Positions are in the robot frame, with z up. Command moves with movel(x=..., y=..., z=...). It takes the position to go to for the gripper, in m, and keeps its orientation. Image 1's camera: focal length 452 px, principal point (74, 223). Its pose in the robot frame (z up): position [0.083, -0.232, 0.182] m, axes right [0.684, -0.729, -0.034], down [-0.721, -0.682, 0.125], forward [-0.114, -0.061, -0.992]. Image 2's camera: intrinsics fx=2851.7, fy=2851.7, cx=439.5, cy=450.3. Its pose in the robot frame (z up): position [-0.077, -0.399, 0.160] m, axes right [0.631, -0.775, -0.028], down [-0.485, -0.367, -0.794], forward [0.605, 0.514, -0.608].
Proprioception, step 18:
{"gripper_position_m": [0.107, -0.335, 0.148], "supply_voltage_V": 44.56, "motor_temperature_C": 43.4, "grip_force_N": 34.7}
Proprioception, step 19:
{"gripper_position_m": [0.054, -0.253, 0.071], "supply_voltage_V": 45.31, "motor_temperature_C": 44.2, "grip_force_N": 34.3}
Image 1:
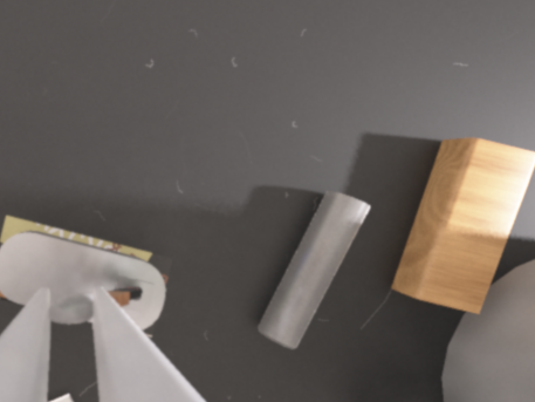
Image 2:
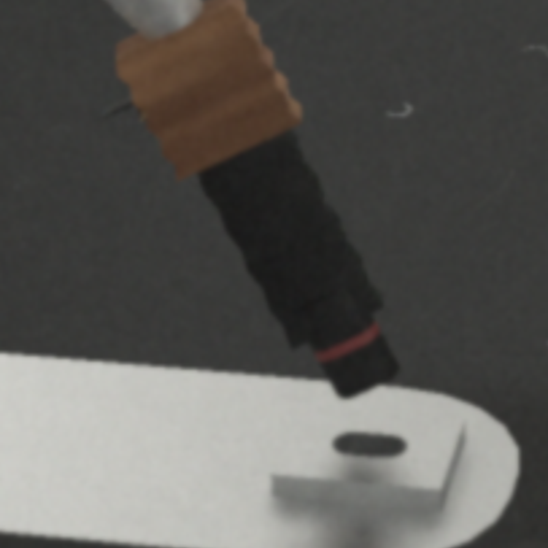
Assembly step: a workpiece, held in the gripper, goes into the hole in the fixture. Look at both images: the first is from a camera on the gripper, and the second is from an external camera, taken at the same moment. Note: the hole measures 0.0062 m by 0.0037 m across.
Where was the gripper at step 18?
[0.107, -0.335, 0.148]
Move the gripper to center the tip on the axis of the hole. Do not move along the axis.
movel(x=0.052, y=-0.254, z=0.071)
